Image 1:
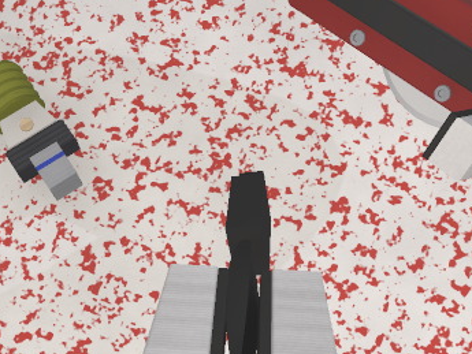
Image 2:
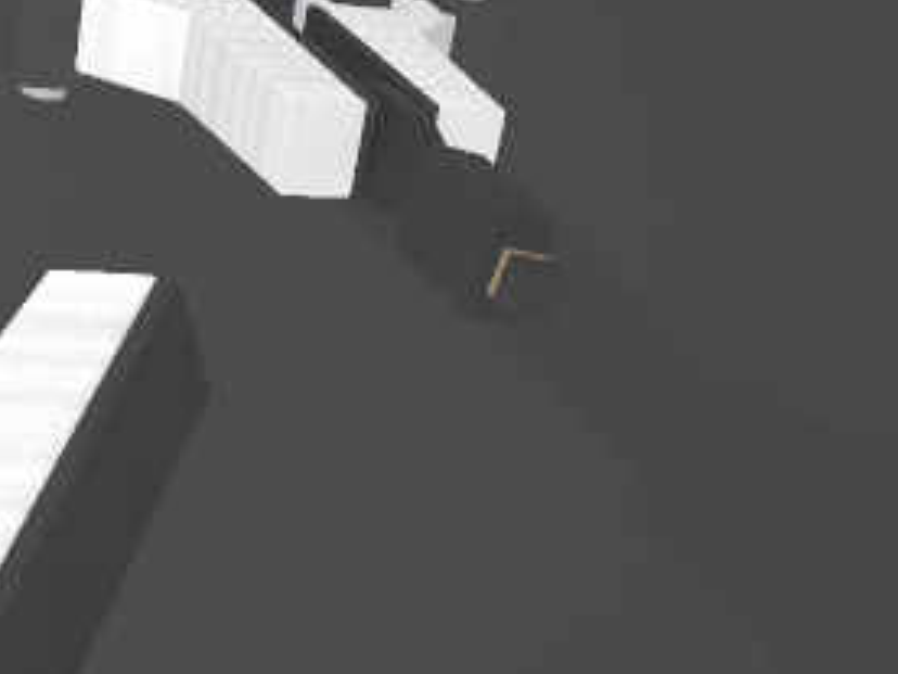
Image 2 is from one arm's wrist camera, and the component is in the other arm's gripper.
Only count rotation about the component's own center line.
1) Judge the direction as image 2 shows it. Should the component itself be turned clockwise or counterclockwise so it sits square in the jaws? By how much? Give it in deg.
11 degrees counterclockwise
